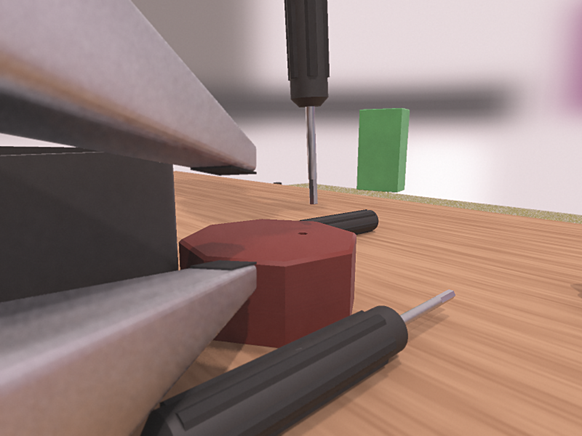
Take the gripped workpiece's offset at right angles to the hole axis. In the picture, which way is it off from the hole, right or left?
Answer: right
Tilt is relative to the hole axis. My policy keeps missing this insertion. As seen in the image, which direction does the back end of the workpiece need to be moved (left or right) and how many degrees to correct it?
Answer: Right, 3.2 degrees
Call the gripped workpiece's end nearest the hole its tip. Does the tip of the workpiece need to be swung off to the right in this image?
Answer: No.
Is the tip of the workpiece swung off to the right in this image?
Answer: Yes.
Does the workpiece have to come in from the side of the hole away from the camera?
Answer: Yes
